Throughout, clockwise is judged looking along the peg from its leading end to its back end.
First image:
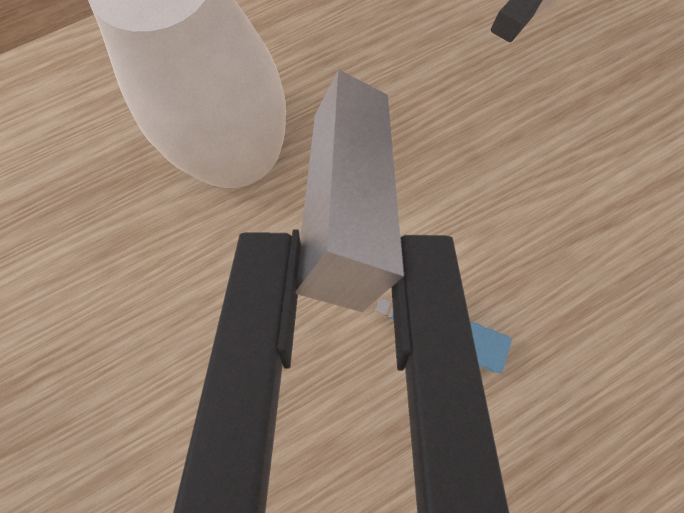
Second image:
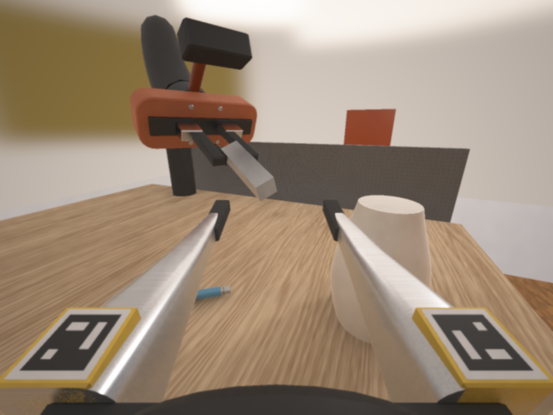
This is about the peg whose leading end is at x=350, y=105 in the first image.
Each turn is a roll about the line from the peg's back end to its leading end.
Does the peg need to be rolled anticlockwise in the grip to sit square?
No
